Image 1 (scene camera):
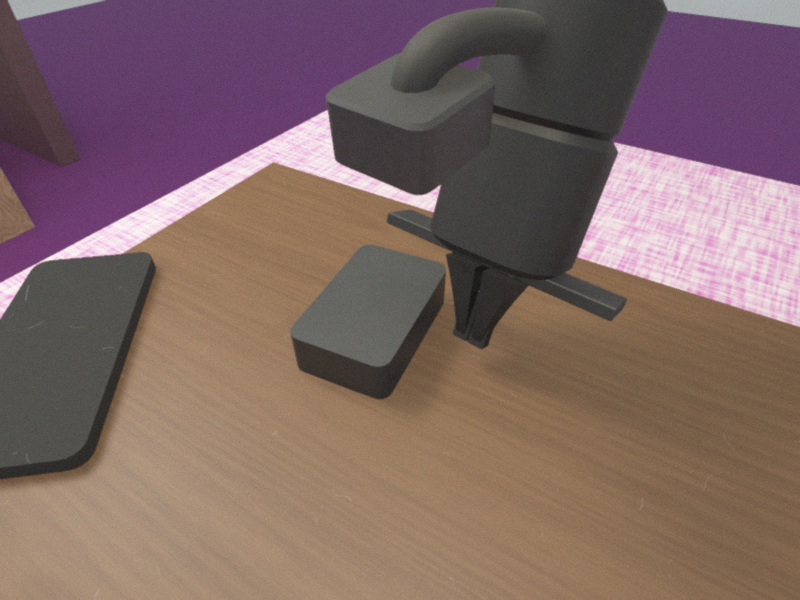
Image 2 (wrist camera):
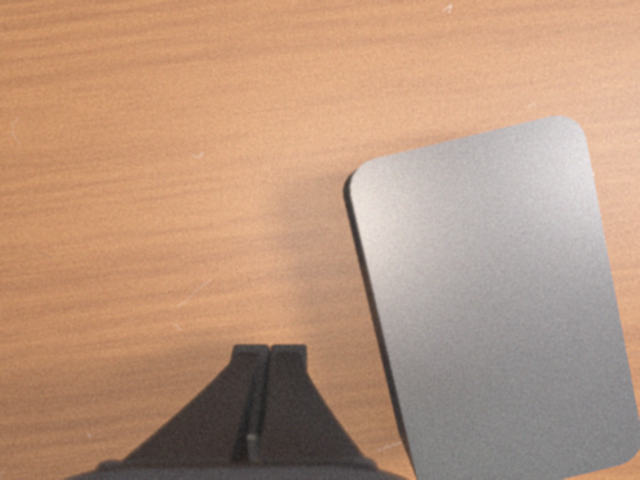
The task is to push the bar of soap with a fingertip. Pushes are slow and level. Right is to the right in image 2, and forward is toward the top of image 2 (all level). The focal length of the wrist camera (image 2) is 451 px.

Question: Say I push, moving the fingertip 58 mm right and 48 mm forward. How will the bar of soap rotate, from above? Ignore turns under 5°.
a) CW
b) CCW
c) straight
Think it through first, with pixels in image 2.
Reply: The push goes from [270, 354] to [500, 164].
In image 2, it goes mostly right.
The center of mass is at [480, 305]. Projected to the push's height, it's at [488, 310].
The push's line passes above the center of mass.
Pushing right, above the center of mass, turns it clockwise.
Answer: a

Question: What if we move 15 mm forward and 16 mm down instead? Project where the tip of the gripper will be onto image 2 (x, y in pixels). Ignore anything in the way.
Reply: [276, 285]
